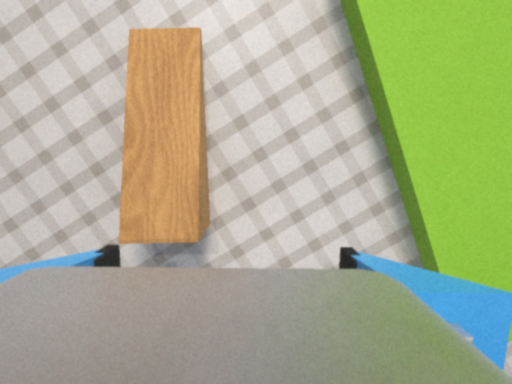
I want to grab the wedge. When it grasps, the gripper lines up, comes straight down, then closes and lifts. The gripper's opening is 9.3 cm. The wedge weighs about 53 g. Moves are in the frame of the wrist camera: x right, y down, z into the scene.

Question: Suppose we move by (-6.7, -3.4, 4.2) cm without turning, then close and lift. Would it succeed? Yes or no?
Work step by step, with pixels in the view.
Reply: Open fingertips: (42, 185) and (202, 187)
Their height above the table: 0.9 cm
Way in: a finger hits the wedge at (199, 206).
Answer: No
